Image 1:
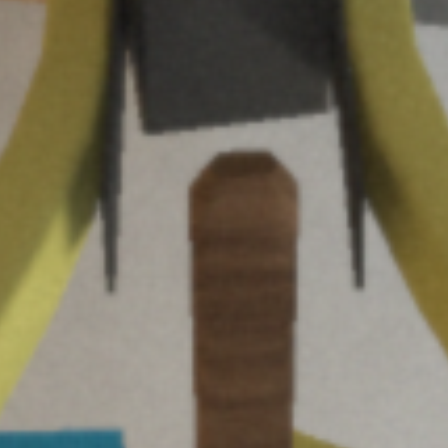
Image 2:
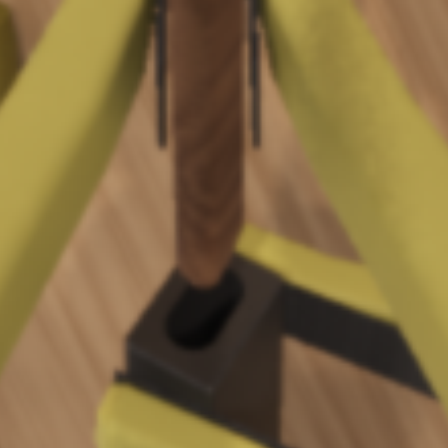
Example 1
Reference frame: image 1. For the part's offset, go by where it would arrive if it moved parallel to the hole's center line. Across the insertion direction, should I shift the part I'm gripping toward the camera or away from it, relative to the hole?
I should shift it away from the camera.
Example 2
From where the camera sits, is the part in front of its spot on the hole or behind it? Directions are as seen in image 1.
in front
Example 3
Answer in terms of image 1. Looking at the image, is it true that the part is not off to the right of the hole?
No
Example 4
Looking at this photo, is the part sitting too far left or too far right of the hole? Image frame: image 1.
It's sitting too far right.
